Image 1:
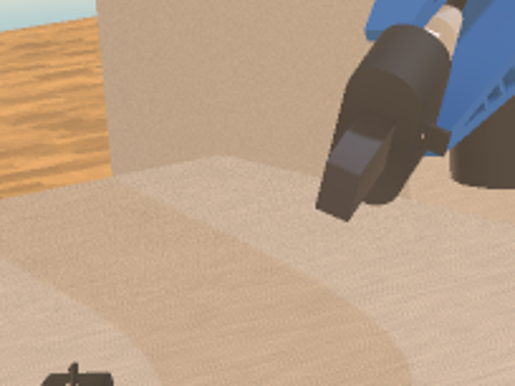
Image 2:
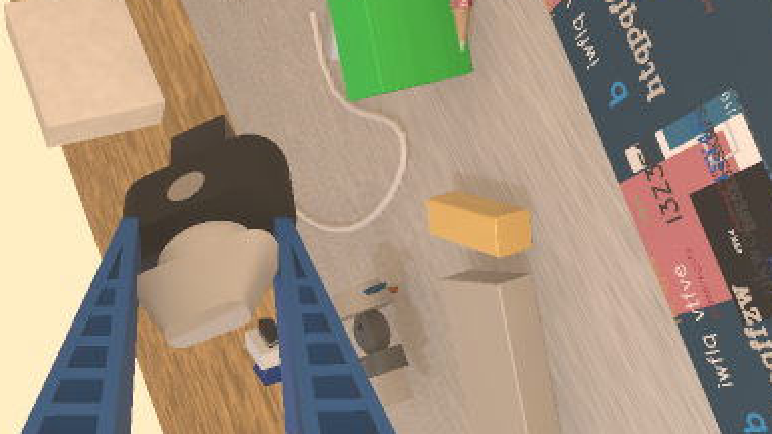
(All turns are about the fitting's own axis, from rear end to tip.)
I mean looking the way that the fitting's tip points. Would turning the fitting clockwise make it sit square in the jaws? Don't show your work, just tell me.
Yes
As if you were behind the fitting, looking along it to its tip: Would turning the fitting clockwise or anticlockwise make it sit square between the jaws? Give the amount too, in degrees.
Clockwise, 27°
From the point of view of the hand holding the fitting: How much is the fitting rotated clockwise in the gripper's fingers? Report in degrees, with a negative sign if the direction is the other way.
-27
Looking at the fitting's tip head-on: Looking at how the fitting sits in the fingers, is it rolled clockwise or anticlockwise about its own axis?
Clockwise
